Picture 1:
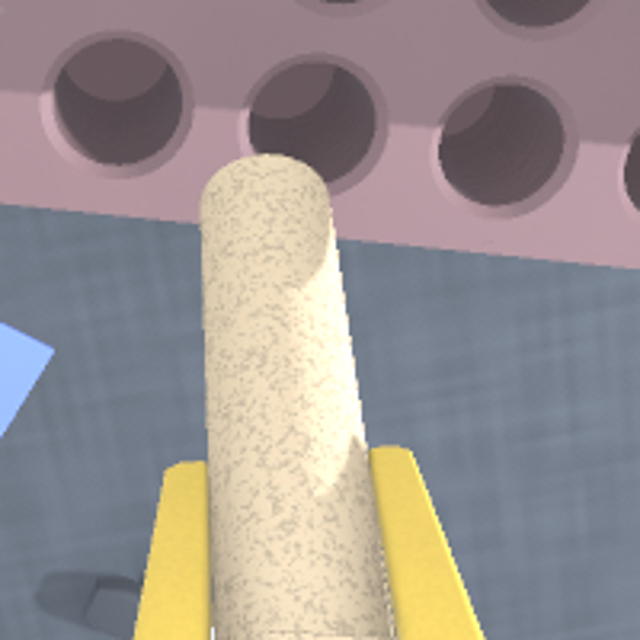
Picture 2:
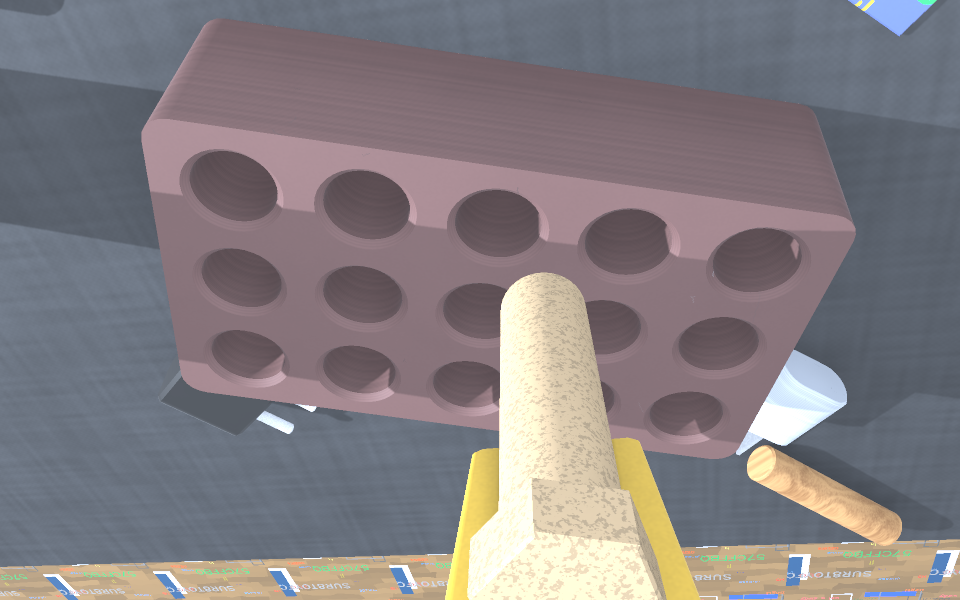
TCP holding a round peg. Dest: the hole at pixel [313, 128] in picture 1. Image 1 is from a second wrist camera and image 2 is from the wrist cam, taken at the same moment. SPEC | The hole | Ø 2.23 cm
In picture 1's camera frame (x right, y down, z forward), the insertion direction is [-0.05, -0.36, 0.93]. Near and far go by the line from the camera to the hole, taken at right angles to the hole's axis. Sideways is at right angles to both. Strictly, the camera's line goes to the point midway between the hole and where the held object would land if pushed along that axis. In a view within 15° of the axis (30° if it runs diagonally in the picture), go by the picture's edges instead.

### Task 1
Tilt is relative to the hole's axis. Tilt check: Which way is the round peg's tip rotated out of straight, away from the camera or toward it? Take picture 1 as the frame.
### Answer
The tip is rotated 17.4° toward the camera.
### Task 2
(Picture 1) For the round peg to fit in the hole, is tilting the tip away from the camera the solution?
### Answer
Yes
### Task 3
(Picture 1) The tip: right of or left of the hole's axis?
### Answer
Left
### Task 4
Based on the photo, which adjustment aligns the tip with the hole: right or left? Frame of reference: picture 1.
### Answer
Right
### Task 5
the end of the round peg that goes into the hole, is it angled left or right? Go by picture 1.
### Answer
right
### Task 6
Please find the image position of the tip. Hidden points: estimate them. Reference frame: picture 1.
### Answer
(264, 200)
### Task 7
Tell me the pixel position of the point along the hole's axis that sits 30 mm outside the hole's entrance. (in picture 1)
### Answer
(343, 183)
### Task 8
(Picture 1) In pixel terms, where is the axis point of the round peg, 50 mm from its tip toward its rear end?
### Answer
(287, 457)
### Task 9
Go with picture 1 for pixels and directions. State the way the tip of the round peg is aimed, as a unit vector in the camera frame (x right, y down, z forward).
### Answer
[-0.01, -0.65, 0.76]
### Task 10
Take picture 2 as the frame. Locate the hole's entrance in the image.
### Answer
(497, 229)
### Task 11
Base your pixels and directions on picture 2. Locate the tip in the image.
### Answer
(542, 309)
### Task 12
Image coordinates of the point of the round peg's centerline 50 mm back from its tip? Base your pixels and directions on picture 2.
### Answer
(553, 429)
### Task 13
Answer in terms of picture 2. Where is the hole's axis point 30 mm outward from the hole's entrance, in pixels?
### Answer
(490, 313)
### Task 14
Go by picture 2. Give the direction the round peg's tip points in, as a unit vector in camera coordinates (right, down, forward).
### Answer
[0.02, -0.42, 0.91]
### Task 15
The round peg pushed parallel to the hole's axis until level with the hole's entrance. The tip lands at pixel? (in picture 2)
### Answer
(545, 224)
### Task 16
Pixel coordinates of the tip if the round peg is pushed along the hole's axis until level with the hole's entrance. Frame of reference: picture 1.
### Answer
(244, 142)
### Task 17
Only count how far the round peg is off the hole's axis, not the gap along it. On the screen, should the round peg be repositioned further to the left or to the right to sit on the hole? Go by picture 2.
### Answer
It should be repositioned further to the left.
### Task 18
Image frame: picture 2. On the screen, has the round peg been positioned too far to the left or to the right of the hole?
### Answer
It has been positioned too far to the right.
